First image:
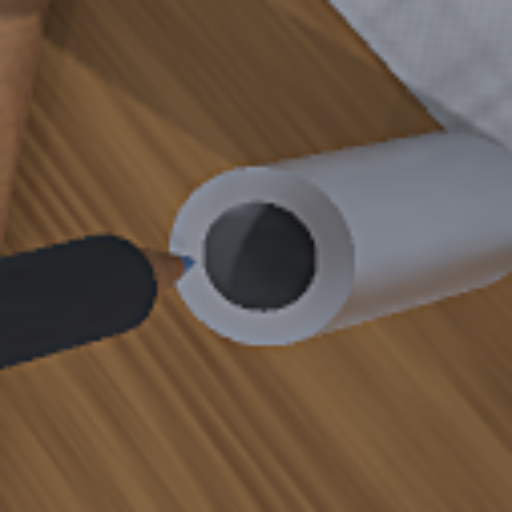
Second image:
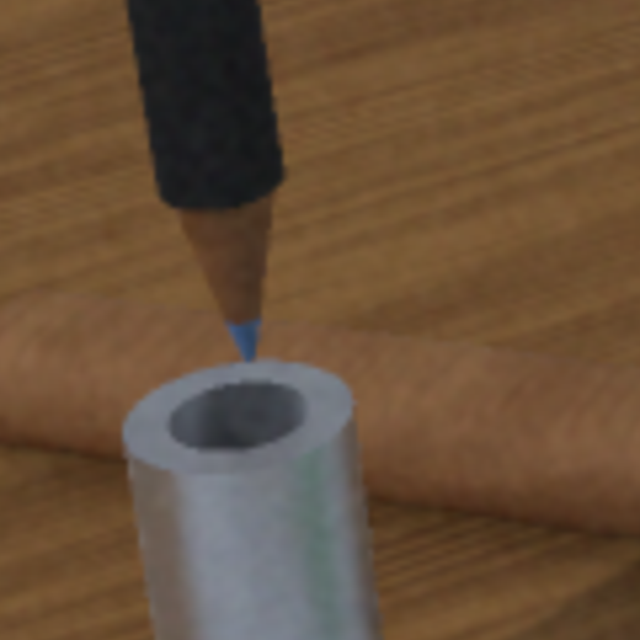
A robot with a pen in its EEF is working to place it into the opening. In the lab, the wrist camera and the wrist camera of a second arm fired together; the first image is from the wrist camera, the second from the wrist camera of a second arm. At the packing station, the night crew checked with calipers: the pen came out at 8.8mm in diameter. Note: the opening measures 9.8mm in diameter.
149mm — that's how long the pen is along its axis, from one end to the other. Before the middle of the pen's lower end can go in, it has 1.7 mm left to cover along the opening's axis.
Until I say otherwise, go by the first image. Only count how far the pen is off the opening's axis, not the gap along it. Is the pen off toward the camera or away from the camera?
away from the camera
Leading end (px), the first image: [190, 261]
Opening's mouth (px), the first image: [258, 256]
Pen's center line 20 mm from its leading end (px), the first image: [65, 295]
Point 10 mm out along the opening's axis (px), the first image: [198, 271]
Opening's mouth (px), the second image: [238, 416]
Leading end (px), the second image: [249, 358]
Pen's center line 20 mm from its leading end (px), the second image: [208, 100]
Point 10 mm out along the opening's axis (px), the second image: [220, 287]
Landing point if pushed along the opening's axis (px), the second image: [252, 380]
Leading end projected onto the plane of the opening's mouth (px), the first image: [200, 259]
